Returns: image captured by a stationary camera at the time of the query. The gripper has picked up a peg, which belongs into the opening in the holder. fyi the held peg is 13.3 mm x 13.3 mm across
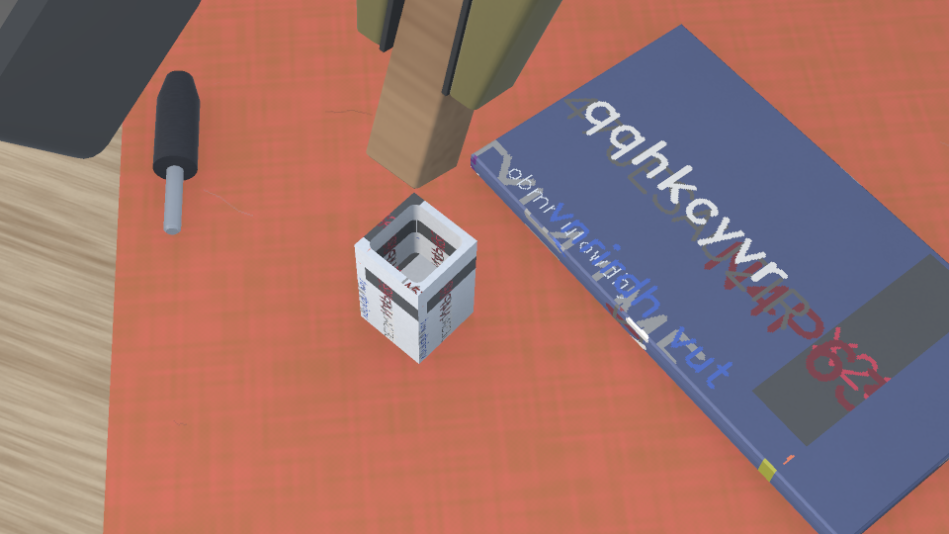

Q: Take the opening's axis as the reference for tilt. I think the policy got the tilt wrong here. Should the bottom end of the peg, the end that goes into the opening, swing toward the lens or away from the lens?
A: away
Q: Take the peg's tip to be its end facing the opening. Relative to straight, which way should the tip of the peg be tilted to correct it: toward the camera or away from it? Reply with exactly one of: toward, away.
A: away
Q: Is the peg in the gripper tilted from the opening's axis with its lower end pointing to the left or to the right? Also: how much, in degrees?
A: 14° left
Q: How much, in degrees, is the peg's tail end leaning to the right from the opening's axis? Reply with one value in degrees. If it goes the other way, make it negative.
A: 14
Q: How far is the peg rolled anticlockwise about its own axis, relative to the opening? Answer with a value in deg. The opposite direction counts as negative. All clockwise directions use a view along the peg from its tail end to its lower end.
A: 1
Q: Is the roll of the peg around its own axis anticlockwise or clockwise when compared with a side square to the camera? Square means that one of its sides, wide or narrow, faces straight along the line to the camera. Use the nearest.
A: clockwise
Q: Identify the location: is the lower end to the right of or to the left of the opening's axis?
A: left
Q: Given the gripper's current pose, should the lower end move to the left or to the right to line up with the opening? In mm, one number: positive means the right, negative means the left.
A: 0.7
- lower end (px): (410, 162)
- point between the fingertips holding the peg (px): (434, 60)
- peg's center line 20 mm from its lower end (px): (435, 77)
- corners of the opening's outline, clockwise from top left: (366, 244), (414, 201), (465, 241), (417, 285)
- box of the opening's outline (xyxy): [366, 201, 465, 285]
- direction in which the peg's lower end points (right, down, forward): [-0.25, 0.73, 0.64]
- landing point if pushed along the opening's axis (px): (412, 242)
